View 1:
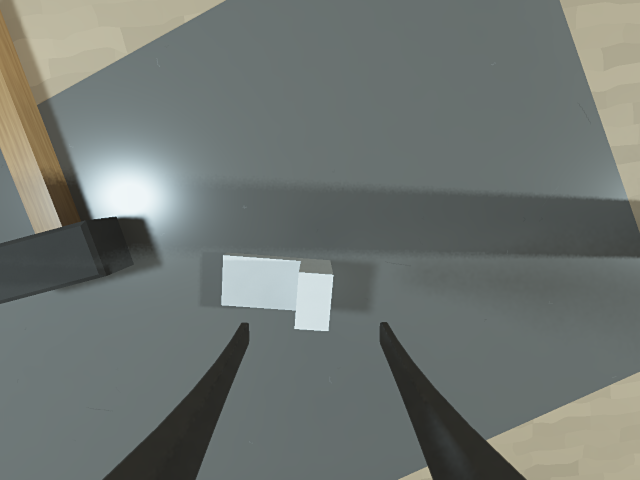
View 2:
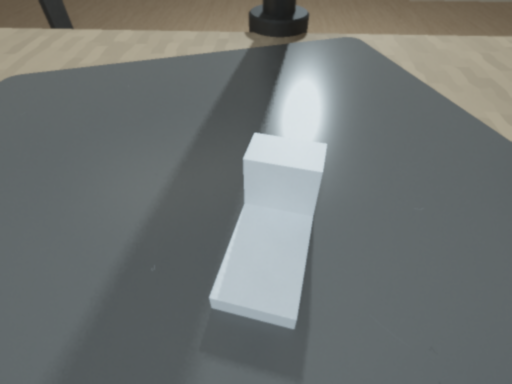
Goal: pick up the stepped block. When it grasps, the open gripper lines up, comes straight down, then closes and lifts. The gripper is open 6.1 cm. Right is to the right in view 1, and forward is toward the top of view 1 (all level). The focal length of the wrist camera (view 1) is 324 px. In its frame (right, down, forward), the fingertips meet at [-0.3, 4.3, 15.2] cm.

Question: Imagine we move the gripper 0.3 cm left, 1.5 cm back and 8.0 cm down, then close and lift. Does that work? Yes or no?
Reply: No

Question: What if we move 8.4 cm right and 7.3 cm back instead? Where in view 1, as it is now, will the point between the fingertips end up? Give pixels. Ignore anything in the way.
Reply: [481, 466]

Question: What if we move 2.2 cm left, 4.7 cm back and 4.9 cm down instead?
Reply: [279, 367]

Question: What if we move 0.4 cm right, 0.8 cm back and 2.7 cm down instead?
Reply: [321, 323]

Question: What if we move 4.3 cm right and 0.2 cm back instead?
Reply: [406, 335]
